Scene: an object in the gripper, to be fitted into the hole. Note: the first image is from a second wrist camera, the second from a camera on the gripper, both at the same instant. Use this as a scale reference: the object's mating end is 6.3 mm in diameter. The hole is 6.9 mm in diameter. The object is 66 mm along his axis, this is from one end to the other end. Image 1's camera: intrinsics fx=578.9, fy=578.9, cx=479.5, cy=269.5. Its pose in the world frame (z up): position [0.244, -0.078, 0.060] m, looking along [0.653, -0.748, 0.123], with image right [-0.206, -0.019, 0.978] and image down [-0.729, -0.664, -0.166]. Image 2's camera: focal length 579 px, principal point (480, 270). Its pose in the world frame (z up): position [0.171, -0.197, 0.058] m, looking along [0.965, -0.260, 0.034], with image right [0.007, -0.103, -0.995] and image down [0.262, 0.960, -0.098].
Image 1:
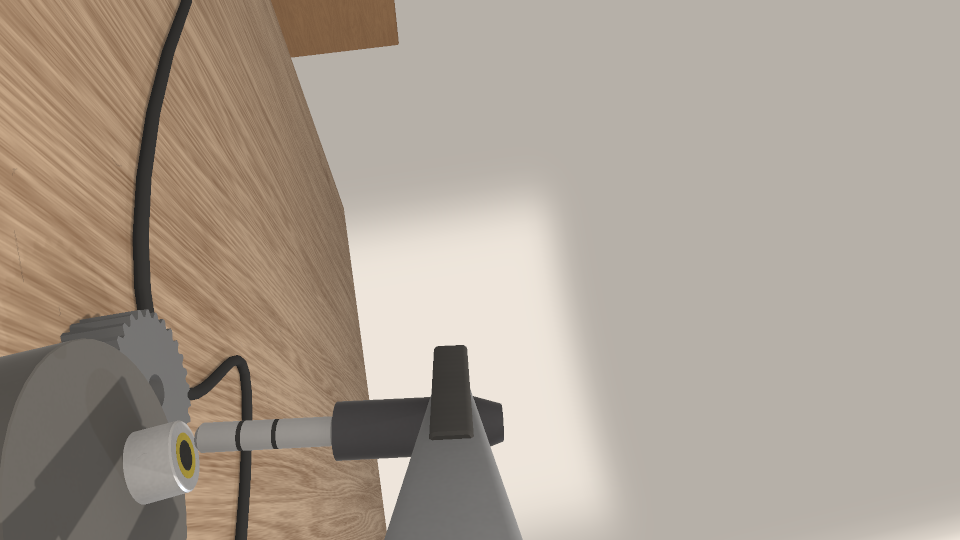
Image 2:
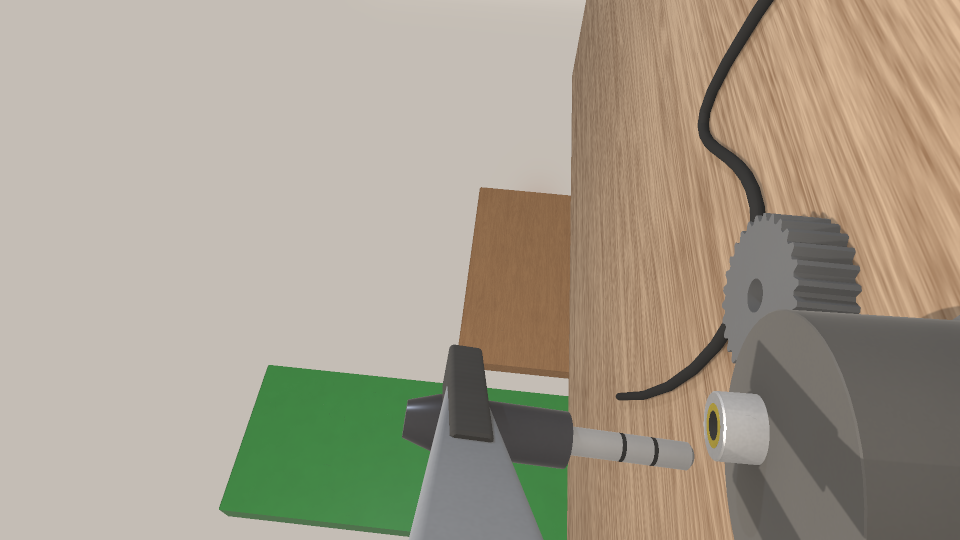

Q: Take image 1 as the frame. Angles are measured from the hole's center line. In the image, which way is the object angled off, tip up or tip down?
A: Tip up
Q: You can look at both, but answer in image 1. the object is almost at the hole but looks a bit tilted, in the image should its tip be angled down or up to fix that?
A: its tip should be angled down.
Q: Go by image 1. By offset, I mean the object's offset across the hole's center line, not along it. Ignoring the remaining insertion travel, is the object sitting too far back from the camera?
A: No.
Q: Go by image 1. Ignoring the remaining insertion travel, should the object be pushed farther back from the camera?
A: Yes.
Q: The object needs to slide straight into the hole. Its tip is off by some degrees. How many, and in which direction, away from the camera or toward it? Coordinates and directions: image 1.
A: 4 degrees, away from the camera.
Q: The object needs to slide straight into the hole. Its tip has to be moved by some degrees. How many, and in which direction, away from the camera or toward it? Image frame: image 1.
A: 4 degrees, toward the camera.
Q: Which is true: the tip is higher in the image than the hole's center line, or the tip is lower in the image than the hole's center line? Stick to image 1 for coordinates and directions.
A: Higher
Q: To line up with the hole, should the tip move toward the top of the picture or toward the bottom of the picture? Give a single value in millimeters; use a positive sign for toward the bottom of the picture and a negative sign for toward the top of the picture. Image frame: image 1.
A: 3
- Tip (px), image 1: (198, 437)
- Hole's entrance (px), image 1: (185, 455)
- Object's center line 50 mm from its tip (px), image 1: (428, 426)
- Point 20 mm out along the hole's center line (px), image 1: (275, 431)
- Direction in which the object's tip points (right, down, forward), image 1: [-1.00, 0.04, -0.04]
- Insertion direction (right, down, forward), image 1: [-0.96, 0.23, -0.15]
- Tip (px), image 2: (689, 456)
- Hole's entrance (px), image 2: (713, 425)
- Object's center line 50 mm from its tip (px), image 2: (478, 428)
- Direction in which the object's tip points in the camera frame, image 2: [0.98, 0.16, 0.10]
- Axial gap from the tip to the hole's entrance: 6 mm
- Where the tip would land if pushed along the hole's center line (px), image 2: (715, 458)
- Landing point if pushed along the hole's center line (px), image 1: (171, 445)
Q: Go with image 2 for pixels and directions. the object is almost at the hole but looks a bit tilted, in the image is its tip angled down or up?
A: its tip is angled down.
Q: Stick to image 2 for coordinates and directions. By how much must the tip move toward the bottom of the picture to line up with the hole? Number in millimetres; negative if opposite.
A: -7
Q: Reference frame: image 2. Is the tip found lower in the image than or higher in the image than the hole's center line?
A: Lower
